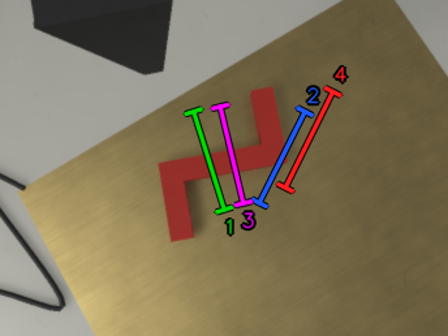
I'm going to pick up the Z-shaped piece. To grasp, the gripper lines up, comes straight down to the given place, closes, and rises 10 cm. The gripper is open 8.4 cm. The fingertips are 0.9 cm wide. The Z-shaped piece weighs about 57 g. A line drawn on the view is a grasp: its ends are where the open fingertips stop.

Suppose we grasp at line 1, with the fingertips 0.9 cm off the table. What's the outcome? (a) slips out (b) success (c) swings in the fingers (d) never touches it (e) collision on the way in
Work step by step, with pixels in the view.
Open fingertips: (193, 111) and (224, 209)
Way in: clear.
The fingers overlap it by 1.0 cm from their tips.
Width at the pads: 1.8 cm
Once gripped, the pads press on it about 5° from head-on.
Weight: about 57 g
Center of mass: (222, 163), 1.0 cm horizontally from the middle of where it's gripped
The pads can hold that.
Answer: b
